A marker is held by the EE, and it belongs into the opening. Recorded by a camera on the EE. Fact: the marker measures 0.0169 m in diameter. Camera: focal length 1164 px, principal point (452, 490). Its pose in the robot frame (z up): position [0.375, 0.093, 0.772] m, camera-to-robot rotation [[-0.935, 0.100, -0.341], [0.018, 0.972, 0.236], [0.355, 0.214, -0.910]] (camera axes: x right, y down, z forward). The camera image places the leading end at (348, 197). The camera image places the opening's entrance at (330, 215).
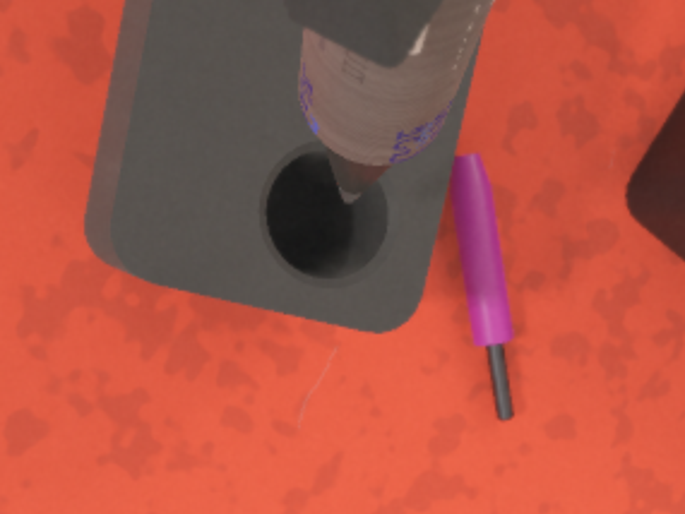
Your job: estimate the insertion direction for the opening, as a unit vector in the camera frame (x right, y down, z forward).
[-0.36, -0.21, 0.91]
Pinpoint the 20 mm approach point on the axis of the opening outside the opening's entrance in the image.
(367, 215)
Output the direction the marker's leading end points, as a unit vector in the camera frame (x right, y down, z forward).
[-0.17, 0.08, 0.98]
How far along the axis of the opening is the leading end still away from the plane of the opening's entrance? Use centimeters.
Hard to tell when looking along the axis: roughly 0.10 to 2.10 cm. A look from the side would settle it.
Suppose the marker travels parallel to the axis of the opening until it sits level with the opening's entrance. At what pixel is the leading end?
(319, 199)
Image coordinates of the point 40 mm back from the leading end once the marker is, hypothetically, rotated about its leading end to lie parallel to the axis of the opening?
(446, 192)
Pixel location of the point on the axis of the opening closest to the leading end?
(360, 215)
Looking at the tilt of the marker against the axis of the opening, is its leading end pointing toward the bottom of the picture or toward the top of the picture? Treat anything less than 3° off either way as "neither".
down
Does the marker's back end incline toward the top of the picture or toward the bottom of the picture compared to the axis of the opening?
up
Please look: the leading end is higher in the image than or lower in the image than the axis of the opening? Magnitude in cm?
higher, 0.24 cm
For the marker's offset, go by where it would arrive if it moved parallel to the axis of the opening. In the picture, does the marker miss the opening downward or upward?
It misses upward in the picture.
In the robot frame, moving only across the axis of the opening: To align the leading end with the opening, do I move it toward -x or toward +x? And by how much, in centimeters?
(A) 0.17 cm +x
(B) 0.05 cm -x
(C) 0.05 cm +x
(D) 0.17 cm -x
D
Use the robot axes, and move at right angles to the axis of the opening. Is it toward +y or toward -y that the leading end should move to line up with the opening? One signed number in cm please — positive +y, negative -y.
0.25
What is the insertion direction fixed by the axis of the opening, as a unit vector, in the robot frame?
[0.00, 0.00, -1.00]
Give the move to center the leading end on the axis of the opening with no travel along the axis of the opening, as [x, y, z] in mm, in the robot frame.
[-1.7, 2.5, 0.0]
